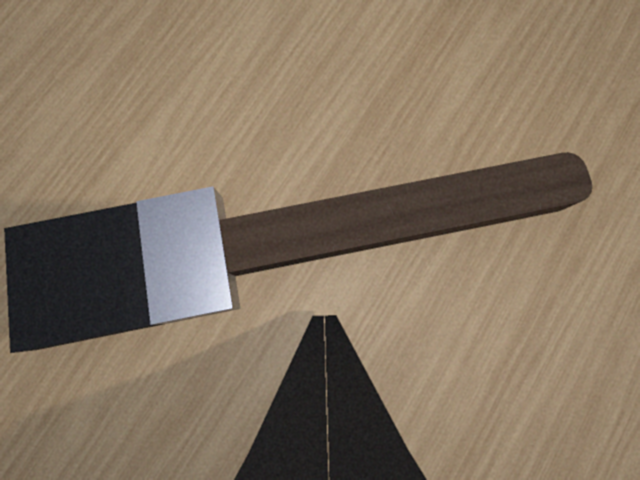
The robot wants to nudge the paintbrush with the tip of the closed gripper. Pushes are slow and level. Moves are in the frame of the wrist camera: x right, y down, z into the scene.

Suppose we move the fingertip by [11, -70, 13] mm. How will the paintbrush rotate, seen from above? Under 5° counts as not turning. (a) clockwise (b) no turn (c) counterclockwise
c

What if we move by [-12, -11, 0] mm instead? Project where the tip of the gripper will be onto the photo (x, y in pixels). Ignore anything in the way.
[287, 302]
